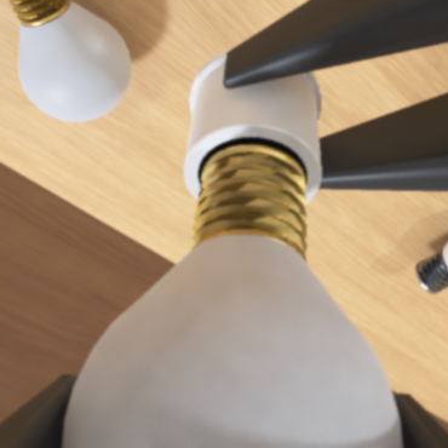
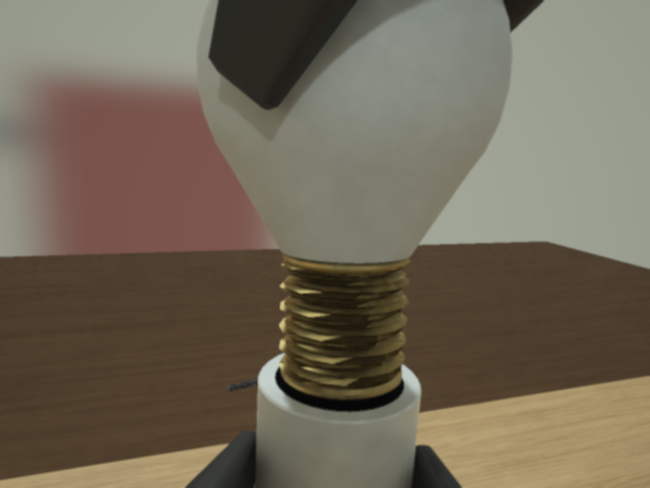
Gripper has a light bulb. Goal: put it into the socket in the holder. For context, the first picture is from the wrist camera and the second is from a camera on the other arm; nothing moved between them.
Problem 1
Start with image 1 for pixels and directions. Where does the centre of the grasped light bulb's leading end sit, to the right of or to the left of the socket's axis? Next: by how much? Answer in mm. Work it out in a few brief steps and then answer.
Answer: Leading end at (253, 179), socket at (252, 177)
Gap along the axis ≈ 1.0 mm
Pushed straight in, it lands at (253, 176)
Its miss has a component of 1.4 px to the right
Scale that way ≈ 4.1 px/mm
Offset = 1.4 / 4.1 = 0.3 mm
Final answer: 0.3 mm right
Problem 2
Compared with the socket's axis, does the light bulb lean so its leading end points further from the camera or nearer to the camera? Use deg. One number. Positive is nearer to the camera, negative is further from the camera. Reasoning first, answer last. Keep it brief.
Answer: Leading end at (253, 179)
50 mm back along its center line: (237, 382)
If it were straight, that would be at (245, 377)
The difference has a component of 5.4 px further from the camera
At about 2.51 px/mm, that's 5.4 / 2.51 = 2.2 mm
Its rear end leans asin(2.2 / 50) = 3° that way, so its leading end points nearer to the camera
Final answer: 3
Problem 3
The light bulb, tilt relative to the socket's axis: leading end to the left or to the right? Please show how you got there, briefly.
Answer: Leading end at (253, 179)
50 mm back along its center line: (237, 382)
If it were straight, that would be at (245, 377)
The difference has a component of 8.4 px to the left
At about 5.48 px/mm, that's 8.4 / 5.48 = 1.5 mm
Its rear end leans asin(1.5 / 50) = 2° that way, so its leading end points to the right
Final answer: Right
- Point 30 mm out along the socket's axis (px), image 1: (247, 281)
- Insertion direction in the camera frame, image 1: [0.04, -0.69, 0.72]
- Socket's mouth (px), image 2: (339, 377)
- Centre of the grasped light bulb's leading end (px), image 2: (341, 374)
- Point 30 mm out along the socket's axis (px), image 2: (348, 236)
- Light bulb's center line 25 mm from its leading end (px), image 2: (345, 255)
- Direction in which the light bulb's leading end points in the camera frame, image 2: [-0.03, 0.99, 0.16]
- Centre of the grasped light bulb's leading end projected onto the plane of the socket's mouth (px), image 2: (340, 378)
